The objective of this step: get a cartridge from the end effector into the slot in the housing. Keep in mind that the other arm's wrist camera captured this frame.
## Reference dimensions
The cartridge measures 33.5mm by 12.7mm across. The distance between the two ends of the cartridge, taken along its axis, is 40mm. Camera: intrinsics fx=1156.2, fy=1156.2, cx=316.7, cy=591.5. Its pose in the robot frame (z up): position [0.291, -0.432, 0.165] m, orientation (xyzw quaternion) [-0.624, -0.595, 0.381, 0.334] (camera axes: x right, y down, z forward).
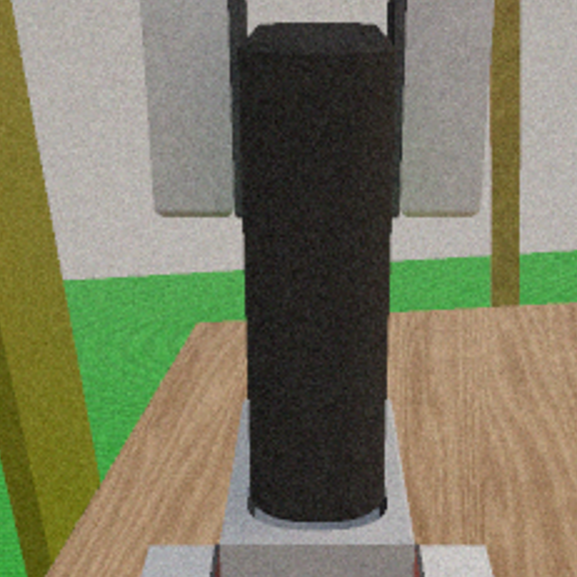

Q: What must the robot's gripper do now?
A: It's lined up and straight, so slide it straight in.
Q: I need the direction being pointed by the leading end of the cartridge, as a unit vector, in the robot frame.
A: [0.01, -0.08, -1.00]
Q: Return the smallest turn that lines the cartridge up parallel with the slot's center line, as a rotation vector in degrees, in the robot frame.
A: [0, 0, 0]
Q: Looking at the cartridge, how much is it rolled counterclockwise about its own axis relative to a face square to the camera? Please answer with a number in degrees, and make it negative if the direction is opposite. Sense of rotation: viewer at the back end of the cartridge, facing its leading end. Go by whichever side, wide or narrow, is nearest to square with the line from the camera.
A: 0
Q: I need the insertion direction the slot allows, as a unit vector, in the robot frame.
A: [0.01, -0.08, -1.00]
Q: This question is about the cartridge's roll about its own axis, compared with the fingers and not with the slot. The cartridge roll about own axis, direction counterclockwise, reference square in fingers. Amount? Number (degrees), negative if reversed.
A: 0
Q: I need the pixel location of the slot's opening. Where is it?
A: (317,458)
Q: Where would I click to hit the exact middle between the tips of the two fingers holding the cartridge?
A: (317,207)
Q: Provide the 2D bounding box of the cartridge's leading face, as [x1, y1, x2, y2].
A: [258, 403, 376, 522]
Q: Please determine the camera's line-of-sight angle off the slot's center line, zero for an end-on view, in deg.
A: 68
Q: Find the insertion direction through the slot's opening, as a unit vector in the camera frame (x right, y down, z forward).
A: [0.00, 0.88, 0.48]
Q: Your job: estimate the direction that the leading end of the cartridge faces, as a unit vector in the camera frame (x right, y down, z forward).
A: [0.00, 0.88, 0.48]
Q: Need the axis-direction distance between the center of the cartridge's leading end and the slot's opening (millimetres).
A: 0.3
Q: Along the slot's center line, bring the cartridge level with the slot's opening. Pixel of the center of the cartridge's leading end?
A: (317,458)
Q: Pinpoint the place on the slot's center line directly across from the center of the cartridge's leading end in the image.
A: (317,456)
